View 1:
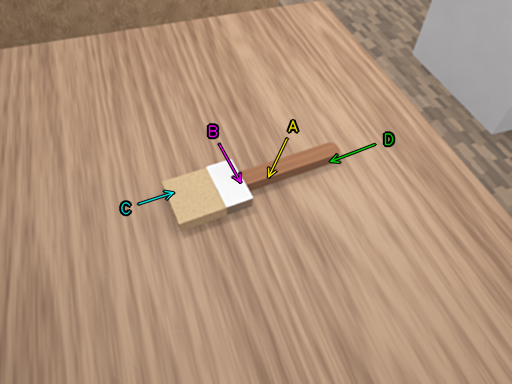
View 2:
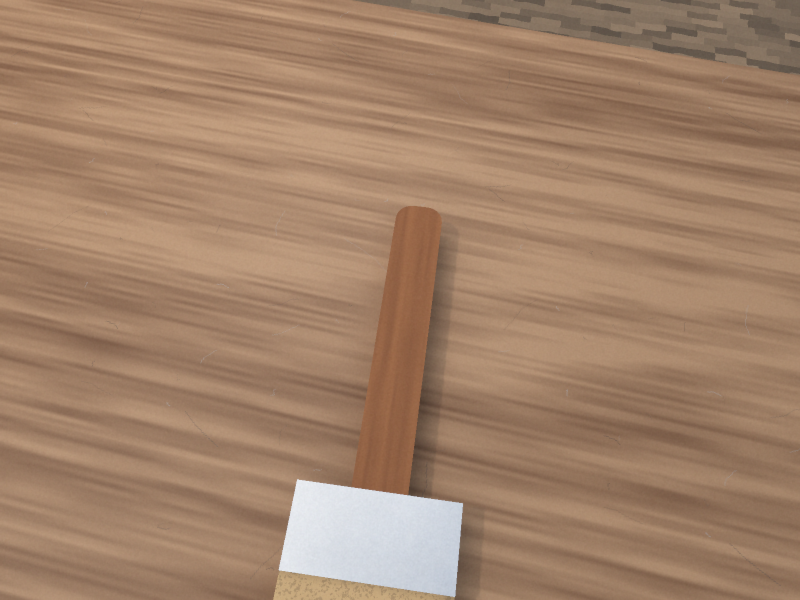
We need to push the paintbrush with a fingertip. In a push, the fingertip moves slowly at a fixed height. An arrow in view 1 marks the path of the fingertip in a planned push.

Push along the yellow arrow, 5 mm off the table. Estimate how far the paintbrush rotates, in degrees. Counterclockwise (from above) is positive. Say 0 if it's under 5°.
-13
